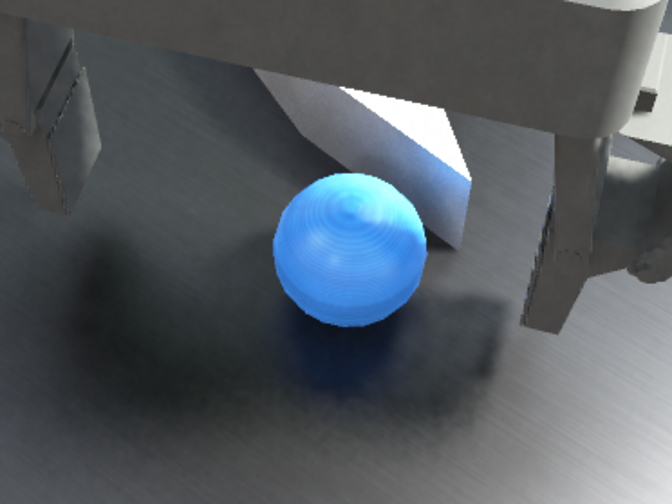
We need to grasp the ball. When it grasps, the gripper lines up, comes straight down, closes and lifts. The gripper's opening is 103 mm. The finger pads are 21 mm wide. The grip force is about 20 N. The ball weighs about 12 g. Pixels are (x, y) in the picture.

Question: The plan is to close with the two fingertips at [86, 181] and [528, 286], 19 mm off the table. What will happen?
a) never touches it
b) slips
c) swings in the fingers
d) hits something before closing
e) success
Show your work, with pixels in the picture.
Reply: Way in: clear.
The fingers overlap it by 15 mm from their tips.
Width at the pads: 33 mm
Once gripped, the pads press on it about 10° from head-on.
Weight: about 12 g
Center of mass: [349, 250], 0 mm horizontally from the middle of where it's gripped
The pads can hold that.
Answer: e
